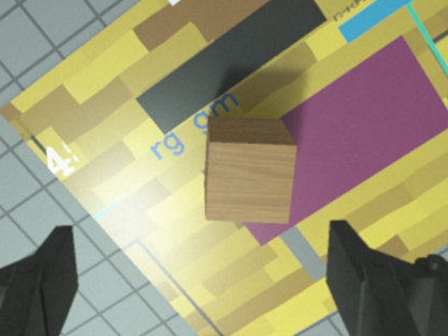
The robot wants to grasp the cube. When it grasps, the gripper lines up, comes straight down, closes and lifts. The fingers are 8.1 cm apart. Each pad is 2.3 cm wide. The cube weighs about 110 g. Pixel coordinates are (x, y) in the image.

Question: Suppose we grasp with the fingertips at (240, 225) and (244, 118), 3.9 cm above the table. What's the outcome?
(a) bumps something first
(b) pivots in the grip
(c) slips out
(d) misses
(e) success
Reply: e
